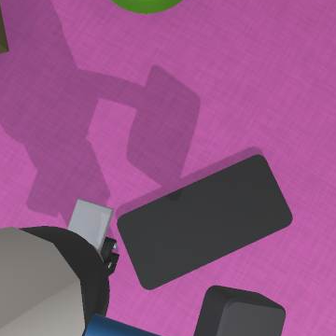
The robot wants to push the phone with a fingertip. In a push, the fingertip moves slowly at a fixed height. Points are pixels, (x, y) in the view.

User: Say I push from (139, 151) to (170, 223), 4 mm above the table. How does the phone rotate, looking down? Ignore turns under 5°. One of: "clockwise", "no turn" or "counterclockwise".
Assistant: counterclockwise
